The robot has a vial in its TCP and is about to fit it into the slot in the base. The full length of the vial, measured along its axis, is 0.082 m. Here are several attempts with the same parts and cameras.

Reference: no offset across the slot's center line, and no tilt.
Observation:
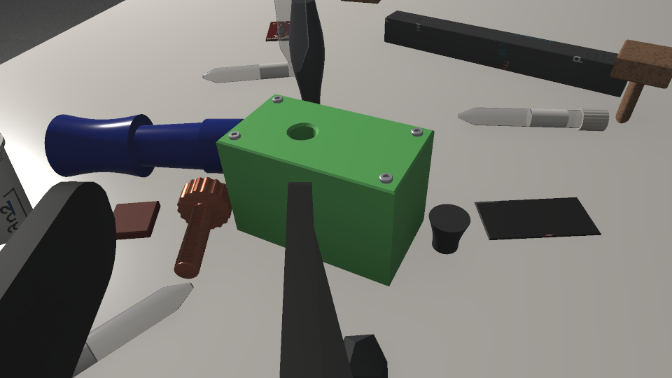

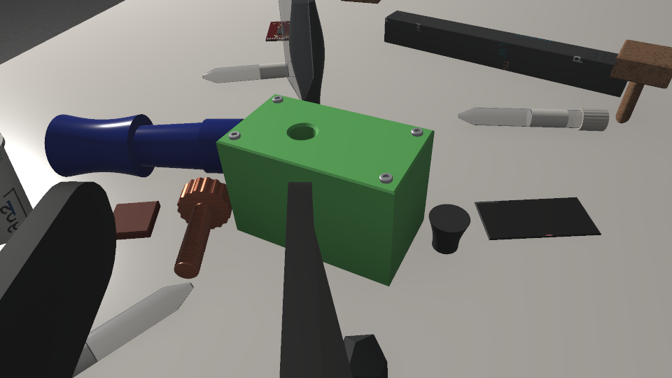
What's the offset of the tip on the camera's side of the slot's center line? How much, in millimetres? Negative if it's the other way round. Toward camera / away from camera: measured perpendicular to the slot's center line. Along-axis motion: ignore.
-7.2
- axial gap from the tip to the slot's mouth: 11.1 mm

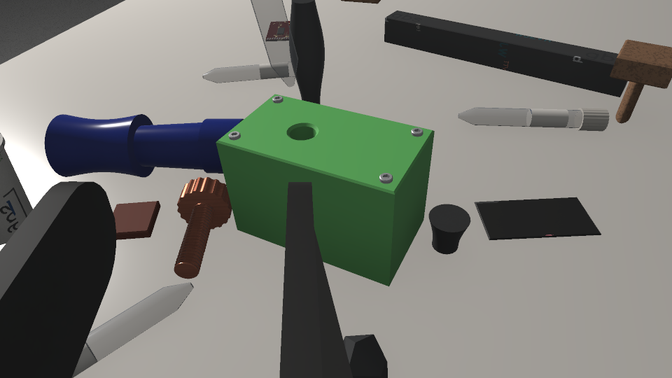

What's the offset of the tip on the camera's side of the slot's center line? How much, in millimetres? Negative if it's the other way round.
-2.2
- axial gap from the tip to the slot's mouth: 19.6 mm

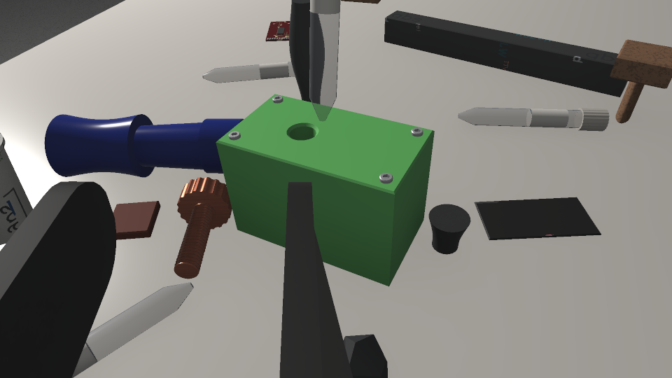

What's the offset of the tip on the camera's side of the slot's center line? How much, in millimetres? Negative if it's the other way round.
+2.5
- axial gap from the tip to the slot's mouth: 6.2 mm

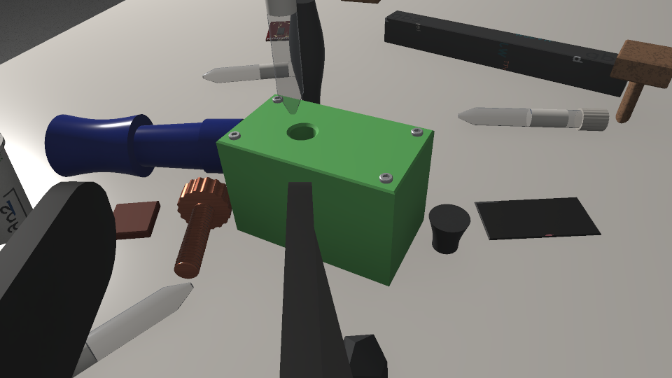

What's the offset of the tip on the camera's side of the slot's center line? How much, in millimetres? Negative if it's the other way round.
-4.4
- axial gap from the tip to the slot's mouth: 6.4 mm

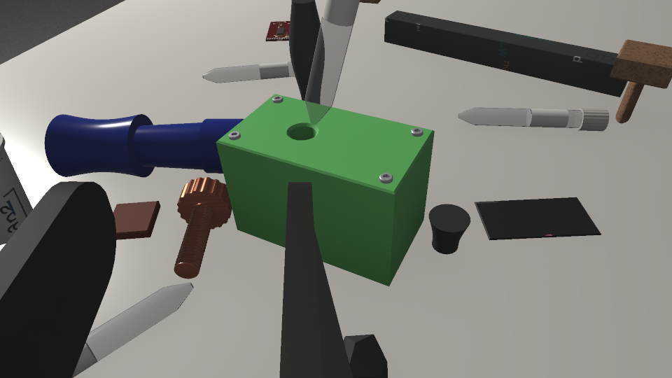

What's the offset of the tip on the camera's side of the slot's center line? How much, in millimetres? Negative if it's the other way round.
+8.7
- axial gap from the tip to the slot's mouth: 9.1 mm

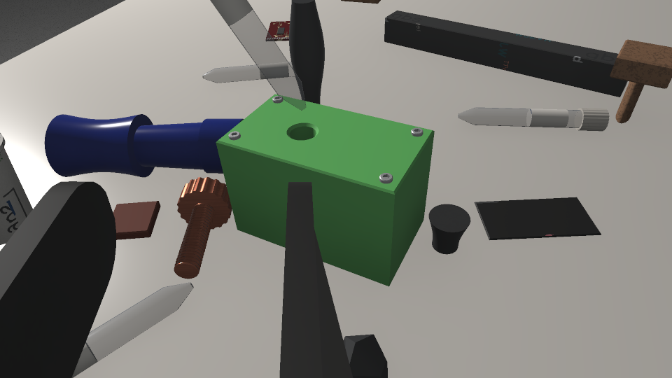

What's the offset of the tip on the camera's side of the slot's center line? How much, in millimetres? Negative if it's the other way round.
-1.4
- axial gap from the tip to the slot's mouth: 9.7 mm

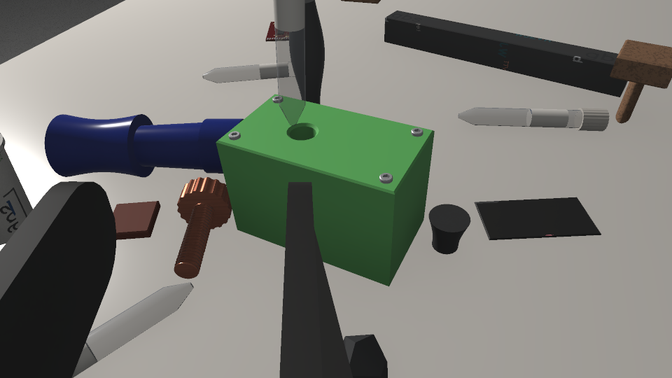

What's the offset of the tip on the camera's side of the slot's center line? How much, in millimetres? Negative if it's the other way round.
-1.7
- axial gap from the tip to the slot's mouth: 2.7 mm
